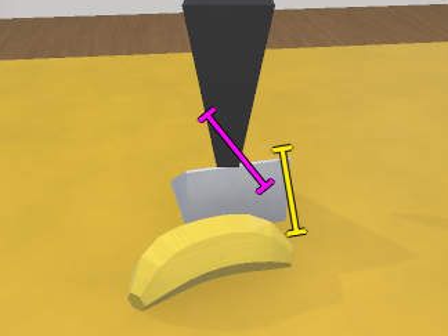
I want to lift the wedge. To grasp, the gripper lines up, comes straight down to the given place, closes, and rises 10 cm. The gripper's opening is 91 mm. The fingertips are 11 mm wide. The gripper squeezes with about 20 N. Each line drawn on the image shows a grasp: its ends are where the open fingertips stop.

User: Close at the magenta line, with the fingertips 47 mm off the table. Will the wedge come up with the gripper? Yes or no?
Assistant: No
